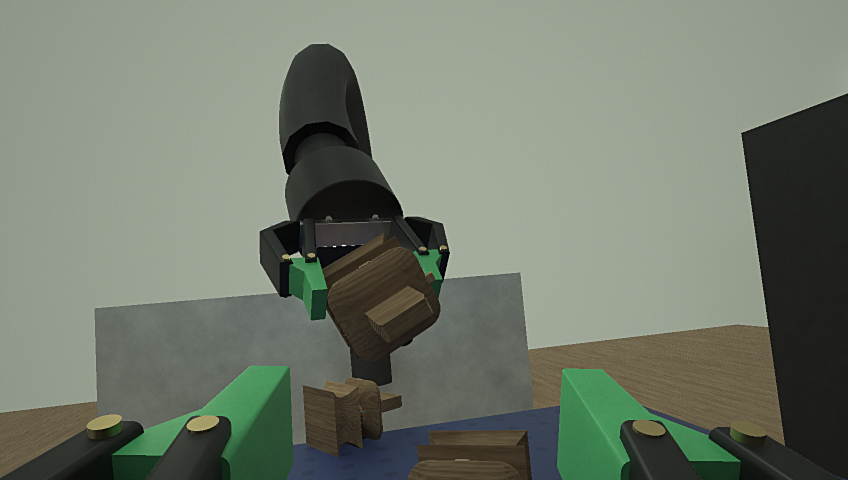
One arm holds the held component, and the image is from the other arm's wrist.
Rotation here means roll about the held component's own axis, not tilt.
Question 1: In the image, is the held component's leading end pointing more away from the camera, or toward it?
Toward
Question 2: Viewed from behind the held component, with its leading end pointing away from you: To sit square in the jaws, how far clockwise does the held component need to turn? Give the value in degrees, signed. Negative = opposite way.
-27
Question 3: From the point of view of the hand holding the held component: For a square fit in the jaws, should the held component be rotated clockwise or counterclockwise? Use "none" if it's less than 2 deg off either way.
Counterclockwise
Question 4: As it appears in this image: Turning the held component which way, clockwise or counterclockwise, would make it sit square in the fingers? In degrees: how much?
Clockwise, 27 deg
